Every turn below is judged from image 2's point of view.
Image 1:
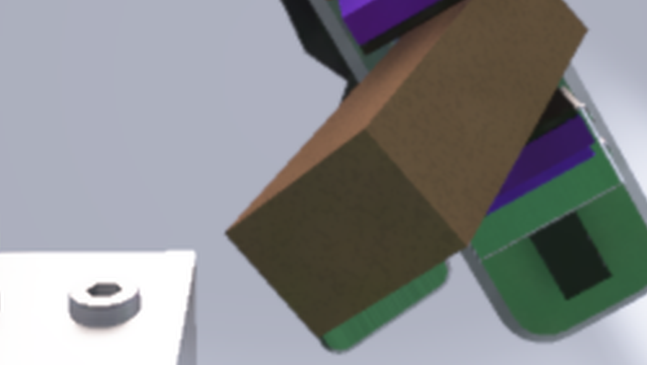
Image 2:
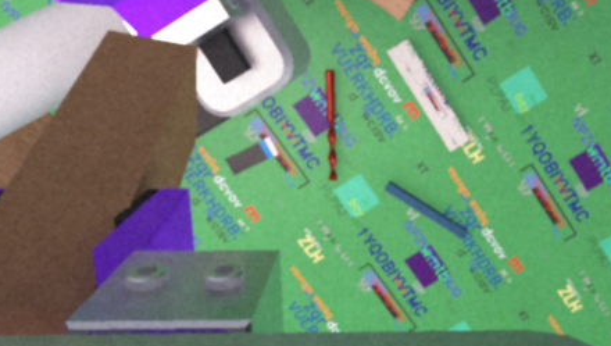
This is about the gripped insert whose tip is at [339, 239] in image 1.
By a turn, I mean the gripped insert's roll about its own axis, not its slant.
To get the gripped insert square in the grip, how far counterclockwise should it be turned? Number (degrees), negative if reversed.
12

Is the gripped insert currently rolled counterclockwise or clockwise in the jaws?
Clockwise

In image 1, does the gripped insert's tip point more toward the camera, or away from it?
Toward
